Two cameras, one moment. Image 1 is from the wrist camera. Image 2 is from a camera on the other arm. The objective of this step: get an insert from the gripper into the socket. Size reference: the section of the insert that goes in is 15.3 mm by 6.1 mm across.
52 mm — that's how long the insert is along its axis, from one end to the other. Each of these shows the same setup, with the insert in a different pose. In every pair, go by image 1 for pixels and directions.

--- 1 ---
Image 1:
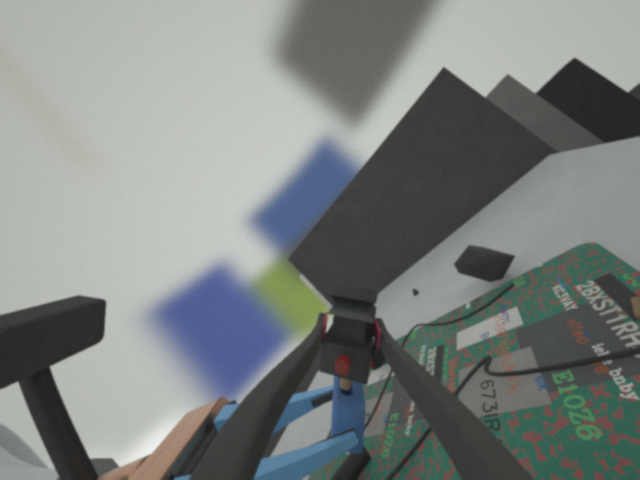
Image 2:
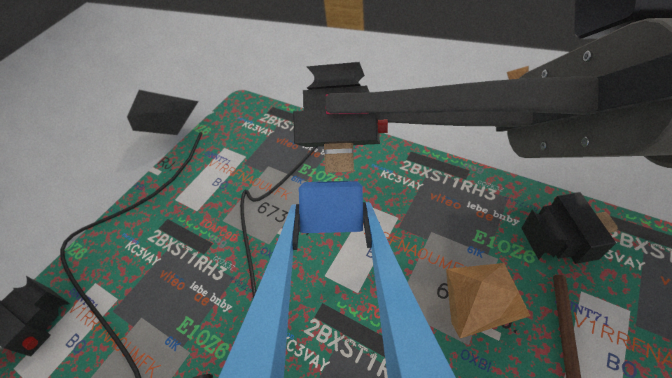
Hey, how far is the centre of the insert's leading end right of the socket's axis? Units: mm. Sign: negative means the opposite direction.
-0.2
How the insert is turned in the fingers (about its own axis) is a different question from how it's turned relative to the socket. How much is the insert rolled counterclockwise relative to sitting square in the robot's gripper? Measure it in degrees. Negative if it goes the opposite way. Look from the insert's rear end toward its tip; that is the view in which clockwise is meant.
-11
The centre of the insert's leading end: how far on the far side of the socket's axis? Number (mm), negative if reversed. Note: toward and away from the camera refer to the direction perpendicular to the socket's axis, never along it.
-3.8
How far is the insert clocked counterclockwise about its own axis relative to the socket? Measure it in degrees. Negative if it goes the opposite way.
-11
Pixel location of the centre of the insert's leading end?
(346, 381)
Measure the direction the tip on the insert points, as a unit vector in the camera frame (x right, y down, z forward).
[-0.09, 1.00, 0.03]

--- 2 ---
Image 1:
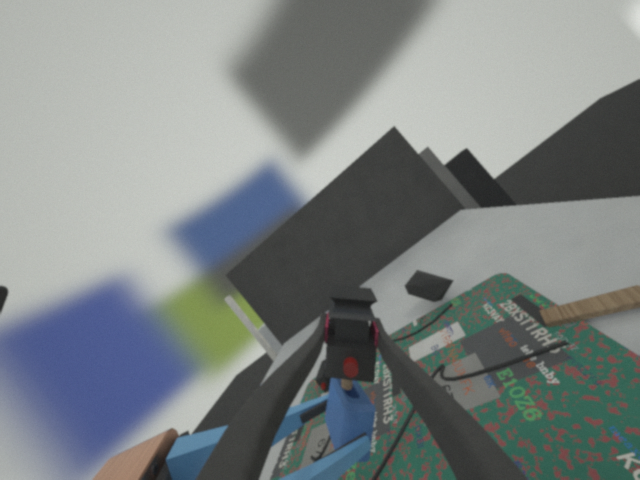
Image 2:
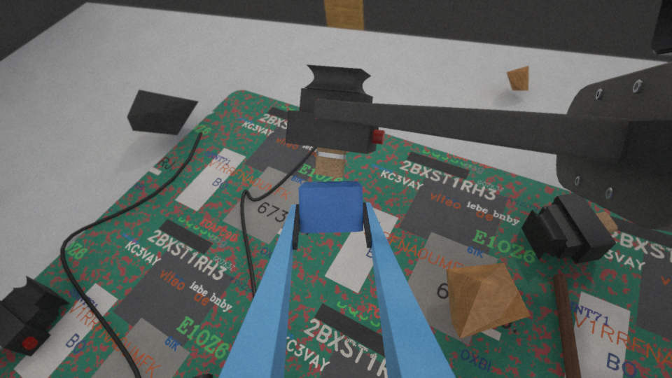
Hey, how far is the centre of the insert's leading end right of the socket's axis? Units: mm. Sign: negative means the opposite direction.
-2.9
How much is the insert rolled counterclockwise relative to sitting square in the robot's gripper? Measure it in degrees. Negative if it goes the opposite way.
0
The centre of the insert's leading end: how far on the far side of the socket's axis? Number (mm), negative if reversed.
+0.6
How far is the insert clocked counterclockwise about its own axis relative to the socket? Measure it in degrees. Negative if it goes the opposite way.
-16
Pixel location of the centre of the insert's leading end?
(346, 381)
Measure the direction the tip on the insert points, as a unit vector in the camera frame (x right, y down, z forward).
[-0.06, 1.00, 0.03]

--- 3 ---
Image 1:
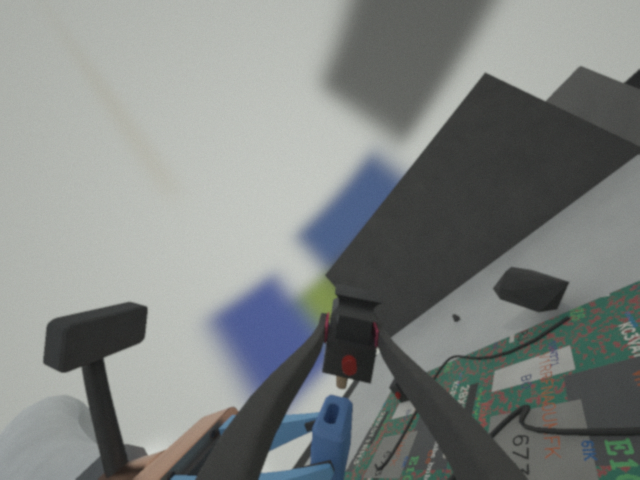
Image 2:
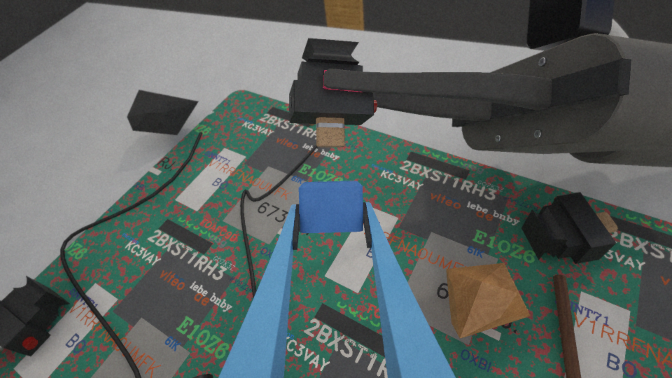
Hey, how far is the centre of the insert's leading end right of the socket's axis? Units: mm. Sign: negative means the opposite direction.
+4.0
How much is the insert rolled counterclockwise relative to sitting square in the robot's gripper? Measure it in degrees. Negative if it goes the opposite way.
0
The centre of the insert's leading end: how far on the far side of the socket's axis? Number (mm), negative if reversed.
-0.5
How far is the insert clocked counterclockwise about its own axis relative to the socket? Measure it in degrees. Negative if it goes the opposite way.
+12
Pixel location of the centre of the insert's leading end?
(341, 380)
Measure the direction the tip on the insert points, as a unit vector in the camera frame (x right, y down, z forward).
[-0.17, 0.99, 0.01]
